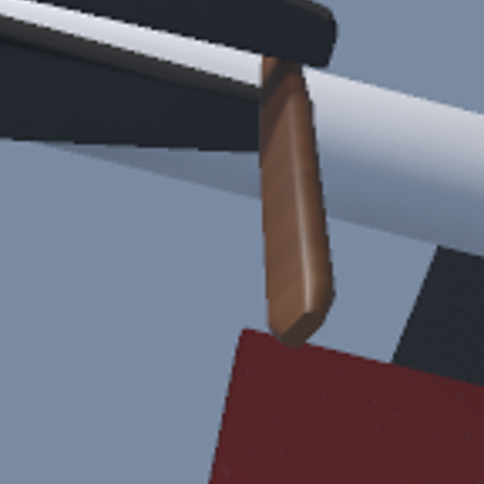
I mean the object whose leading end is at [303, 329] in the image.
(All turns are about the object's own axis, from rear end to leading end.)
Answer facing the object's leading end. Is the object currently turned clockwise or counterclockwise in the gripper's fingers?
Clockwise
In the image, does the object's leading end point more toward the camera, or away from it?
Toward
